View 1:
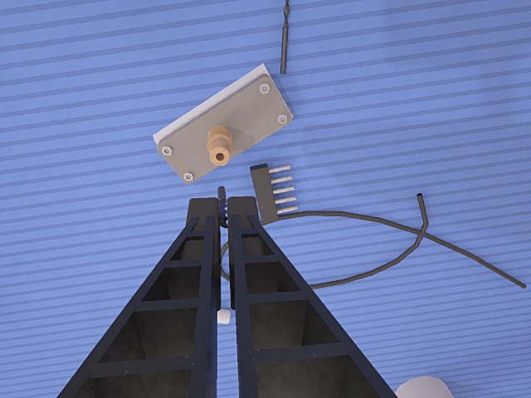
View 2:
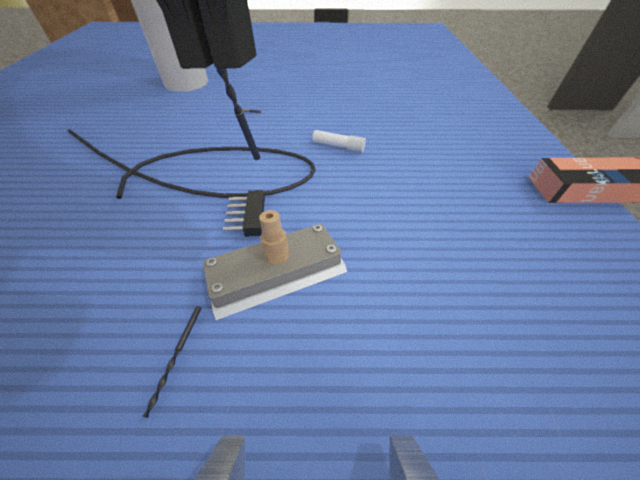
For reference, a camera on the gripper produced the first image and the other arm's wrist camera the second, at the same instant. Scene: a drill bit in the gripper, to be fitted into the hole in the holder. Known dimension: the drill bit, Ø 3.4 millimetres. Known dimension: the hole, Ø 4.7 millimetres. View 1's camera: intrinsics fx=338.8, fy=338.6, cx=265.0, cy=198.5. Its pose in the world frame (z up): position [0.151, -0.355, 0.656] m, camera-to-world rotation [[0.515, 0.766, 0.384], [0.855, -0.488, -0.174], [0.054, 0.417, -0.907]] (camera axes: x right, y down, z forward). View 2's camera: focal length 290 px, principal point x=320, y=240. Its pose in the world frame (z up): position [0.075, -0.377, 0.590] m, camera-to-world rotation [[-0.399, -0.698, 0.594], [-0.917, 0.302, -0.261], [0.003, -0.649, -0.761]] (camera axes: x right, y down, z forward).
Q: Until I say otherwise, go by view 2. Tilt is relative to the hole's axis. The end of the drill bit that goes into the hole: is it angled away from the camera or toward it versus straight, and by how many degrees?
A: Away from the camera, 15.7°

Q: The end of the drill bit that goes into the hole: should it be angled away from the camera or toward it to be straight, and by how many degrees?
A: Toward the camera, 15.7°

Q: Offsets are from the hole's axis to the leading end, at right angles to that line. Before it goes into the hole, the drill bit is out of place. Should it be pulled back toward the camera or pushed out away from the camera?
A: Pulled back

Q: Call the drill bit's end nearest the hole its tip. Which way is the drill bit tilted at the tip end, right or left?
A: Right

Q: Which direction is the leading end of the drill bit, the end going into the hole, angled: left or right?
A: right
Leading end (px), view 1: x=221, y=189
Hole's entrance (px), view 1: x=220, y=156
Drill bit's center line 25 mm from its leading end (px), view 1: x=222, y=201
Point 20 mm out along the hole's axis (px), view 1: x=220, y=172
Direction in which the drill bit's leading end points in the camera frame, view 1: [-0.14, -0.22, 0.97]
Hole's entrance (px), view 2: x=269, y=215
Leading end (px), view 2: x=257, y=158
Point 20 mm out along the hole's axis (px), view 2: x=262, y=185
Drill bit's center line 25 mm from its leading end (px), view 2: x=239, y=113
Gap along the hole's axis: 34.2 mm
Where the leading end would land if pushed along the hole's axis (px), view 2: x=268, y=213
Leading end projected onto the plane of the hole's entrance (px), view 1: x=221, y=159
